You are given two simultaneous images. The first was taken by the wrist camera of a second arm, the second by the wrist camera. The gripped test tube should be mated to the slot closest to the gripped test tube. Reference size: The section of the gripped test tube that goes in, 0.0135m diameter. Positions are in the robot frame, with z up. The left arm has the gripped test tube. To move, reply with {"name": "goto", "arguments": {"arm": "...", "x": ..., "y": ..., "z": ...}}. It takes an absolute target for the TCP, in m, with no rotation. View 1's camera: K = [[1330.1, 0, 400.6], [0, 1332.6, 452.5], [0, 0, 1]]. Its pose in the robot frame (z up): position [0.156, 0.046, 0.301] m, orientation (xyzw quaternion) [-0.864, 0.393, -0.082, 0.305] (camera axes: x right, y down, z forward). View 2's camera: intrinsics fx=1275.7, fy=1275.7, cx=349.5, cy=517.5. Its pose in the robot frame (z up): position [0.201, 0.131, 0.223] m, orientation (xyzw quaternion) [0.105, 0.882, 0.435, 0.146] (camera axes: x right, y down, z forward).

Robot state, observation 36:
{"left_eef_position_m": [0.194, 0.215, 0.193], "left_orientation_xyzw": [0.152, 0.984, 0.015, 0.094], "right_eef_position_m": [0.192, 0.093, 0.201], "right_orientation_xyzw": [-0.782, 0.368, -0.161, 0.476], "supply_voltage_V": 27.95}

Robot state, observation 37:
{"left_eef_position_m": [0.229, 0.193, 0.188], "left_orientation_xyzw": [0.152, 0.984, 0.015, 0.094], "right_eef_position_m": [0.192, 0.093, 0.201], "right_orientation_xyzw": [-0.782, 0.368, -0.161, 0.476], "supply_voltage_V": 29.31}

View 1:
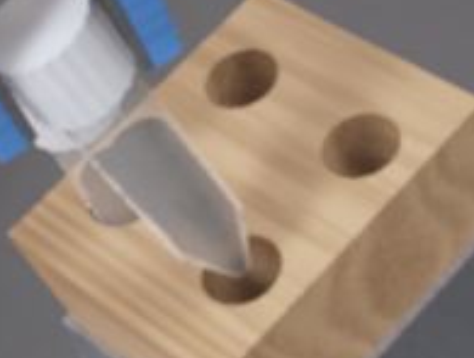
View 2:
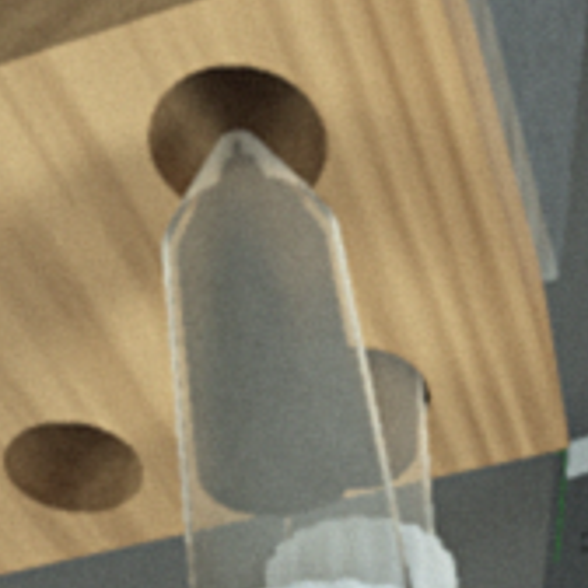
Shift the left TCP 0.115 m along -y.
{"name": "goto", "arguments": {"arm": "left", "x": 0.229, "y": 0.078, "z": 0.188}}
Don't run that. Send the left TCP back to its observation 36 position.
{"name": "goto", "arguments": {"arm": "left", "x": 0.194, "y": 0.215, "z": 0.193}}
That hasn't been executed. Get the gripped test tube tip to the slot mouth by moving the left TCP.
{"name": "goto", "arguments": {"arm": "left", "x": 0.229, "y": 0.193, "z": 0.188}}
